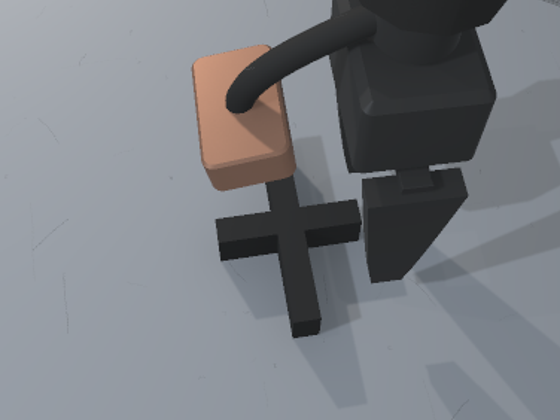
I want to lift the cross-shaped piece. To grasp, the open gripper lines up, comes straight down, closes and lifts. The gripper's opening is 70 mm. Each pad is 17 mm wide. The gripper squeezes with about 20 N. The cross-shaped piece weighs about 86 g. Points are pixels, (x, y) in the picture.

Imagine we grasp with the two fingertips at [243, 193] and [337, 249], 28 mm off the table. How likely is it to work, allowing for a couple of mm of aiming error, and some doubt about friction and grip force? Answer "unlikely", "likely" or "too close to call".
too close to call
